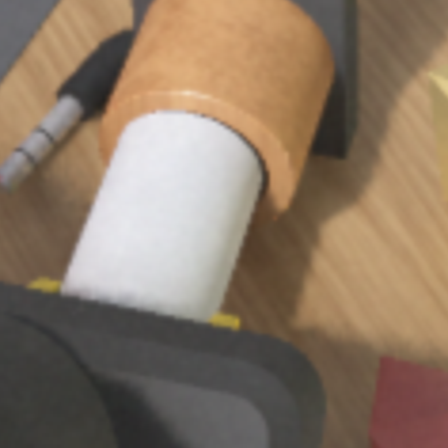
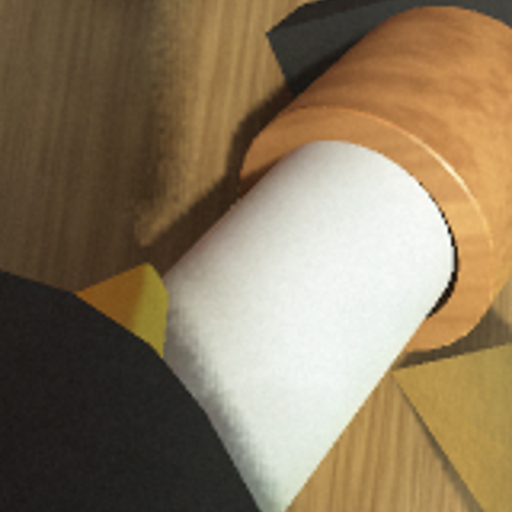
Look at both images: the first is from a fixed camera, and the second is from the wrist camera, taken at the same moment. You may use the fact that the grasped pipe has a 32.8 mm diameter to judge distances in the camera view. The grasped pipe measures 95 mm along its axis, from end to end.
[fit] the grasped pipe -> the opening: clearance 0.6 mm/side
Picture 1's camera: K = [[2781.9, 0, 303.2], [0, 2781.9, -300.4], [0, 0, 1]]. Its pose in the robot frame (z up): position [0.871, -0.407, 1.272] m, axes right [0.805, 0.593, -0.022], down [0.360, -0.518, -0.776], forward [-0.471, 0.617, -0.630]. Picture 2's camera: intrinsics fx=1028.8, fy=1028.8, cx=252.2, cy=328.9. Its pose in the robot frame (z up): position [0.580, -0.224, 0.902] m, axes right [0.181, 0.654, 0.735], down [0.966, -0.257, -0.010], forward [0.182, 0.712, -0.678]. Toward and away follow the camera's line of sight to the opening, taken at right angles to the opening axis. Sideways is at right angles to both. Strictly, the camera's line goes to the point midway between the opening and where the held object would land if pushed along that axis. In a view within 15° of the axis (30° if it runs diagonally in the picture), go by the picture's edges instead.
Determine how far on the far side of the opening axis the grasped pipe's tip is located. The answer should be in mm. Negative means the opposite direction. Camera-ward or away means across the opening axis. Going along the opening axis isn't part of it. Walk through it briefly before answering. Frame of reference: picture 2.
Picture 2: tip at [355, 233], opening at [358, 238]
Picture 1: tip at [189, 163], opening at [195, 164]
Let g be the gap along the axis, d the offset away from picture 2's camera, and s the offset to the right in picture 2
s ≈ -0.9 mm
In picture 2 it looks -0.4 mm out along the axis: 0.72 g + 0.69 d = -0.4
In picture 1 it looks -1.2 mm across the axis (right is positive): 0.77 d + 0.64 s = -1.2
Solving: g = 0.2 mm, d = -0.8 mm
Answer: -0.8
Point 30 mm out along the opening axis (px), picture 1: [156, 268]
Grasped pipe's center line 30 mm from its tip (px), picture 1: [151, 267]
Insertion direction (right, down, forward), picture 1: [0.25, -0.61, 0.75]
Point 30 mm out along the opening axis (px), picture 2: [256, 355]
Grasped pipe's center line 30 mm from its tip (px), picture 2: [253, 352]
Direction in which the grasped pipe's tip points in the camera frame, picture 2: [0.53, -0.61, 0.59]
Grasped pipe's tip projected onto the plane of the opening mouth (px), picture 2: [356, 232]
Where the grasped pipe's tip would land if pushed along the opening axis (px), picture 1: [190, 162]

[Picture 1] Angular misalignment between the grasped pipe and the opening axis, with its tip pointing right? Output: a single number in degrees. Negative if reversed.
-1
